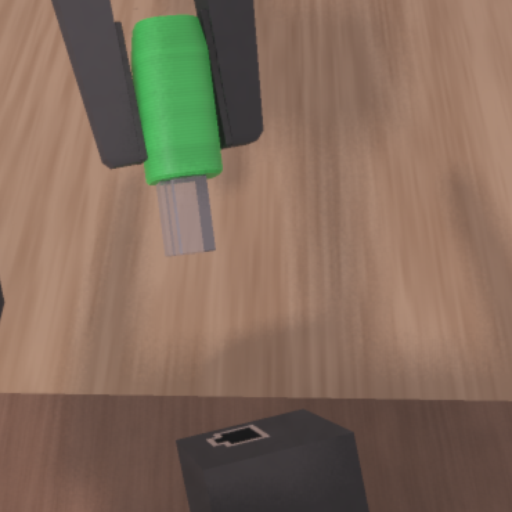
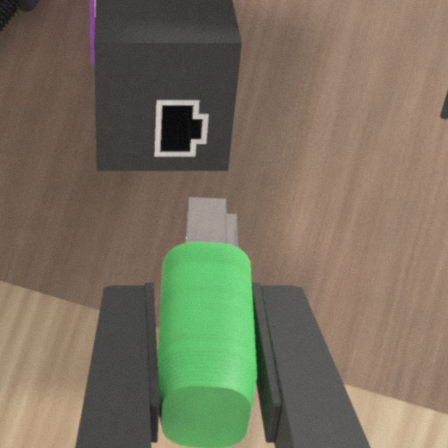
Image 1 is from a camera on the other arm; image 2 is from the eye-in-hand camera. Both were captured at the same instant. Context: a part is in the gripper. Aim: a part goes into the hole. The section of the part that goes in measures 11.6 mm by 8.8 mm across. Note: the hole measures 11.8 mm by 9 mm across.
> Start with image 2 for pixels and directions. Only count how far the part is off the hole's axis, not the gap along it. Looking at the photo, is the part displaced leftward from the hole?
No
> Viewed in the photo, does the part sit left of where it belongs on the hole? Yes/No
No
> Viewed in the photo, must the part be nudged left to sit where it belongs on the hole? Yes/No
Yes
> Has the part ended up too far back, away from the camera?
No
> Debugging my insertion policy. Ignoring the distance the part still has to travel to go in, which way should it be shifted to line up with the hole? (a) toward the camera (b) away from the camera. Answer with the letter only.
b
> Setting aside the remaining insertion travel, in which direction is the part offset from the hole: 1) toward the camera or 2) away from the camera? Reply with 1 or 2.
1
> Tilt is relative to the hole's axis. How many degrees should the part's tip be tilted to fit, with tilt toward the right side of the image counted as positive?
-4°
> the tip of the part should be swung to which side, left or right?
left
